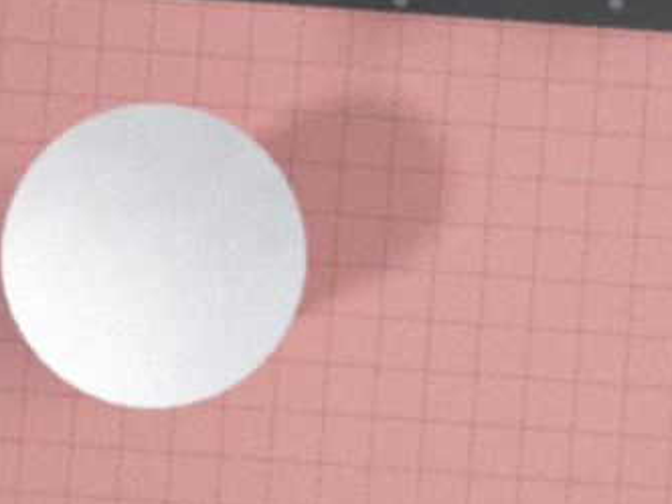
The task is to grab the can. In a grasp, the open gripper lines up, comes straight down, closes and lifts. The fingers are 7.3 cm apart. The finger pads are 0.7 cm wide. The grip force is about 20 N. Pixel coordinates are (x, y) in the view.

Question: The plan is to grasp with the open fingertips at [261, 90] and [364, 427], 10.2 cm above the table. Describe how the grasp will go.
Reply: It slips out as the fingers close.
